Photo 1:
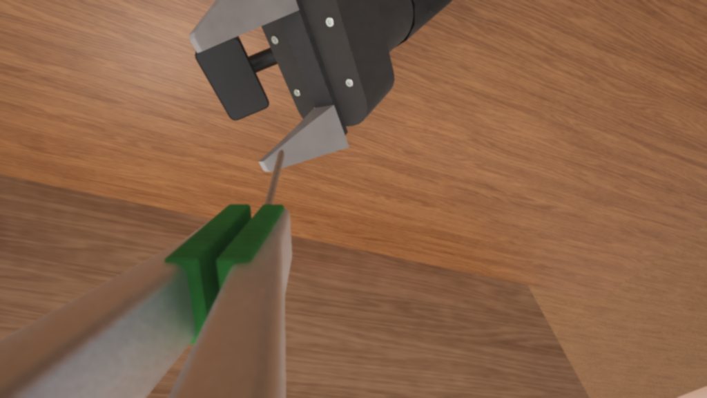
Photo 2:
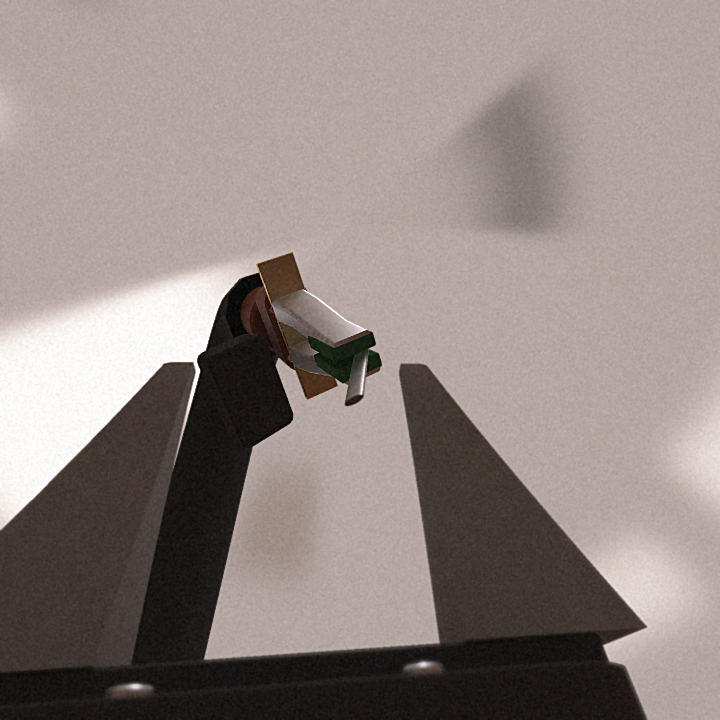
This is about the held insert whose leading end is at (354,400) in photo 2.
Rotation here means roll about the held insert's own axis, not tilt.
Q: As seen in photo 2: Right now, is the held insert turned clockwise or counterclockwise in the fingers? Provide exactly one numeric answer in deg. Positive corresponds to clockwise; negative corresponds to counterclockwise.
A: -15
